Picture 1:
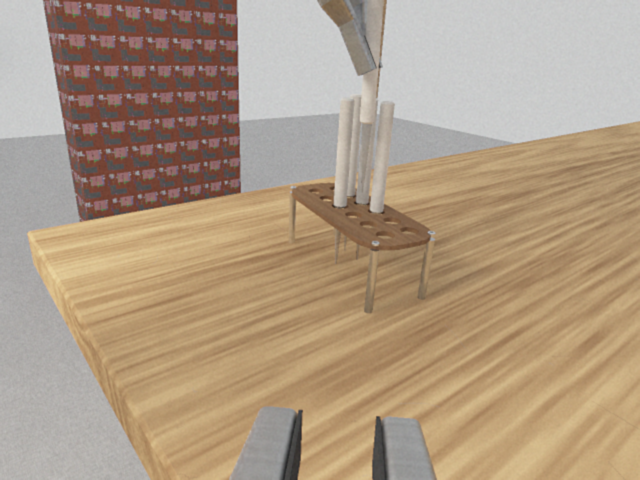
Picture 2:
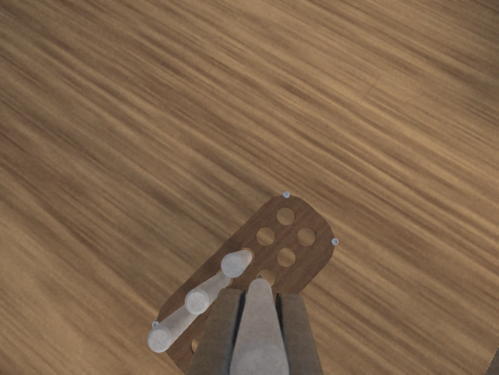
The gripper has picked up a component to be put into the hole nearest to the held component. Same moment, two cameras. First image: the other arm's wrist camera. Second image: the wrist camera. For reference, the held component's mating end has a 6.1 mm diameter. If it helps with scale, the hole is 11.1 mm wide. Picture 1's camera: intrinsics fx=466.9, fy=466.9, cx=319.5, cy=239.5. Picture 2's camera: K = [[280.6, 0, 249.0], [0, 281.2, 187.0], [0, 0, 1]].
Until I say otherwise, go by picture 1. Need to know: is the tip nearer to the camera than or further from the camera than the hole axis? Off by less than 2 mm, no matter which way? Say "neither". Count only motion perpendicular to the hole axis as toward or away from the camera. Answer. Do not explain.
further
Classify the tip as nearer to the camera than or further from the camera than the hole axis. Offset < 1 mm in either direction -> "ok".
further
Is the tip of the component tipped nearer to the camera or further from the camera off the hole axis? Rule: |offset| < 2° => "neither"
neither
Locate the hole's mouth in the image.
(353, 214)
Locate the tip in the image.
(362, 192)
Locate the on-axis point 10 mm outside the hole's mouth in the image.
(354, 199)
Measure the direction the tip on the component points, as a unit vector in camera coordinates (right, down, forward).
[-0.03, 0.91, 0.40]
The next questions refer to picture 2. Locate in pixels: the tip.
(260, 275)
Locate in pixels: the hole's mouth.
(265, 279)
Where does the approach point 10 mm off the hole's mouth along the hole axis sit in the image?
(266, 281)
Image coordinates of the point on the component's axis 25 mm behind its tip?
(260, 282)
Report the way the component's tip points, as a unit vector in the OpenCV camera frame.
[0.04, 0.18, 0.98]
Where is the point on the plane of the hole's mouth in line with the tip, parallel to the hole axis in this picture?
(260, 272)
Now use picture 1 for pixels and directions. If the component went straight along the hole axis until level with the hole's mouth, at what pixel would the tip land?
(360, 213)
